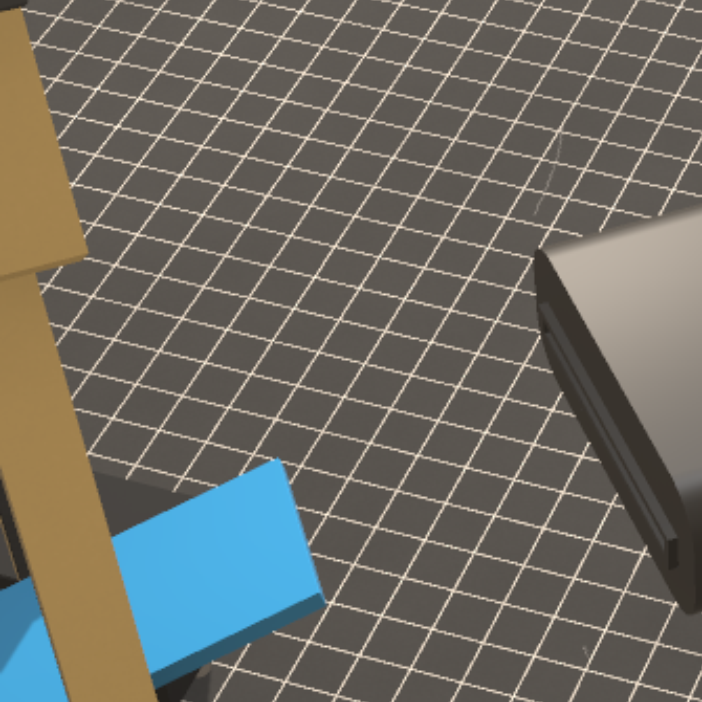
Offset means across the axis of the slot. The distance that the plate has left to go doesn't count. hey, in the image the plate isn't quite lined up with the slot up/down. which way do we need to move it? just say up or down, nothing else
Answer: up

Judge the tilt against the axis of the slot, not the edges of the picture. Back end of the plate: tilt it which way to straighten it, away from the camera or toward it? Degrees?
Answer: Toward the camera, 11°

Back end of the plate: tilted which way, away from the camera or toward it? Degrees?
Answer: Away from the camera, 11°

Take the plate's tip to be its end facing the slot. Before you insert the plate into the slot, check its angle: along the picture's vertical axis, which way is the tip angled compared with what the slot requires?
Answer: Up

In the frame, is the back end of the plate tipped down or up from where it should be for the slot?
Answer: down

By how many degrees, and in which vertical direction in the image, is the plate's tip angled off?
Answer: 9° up
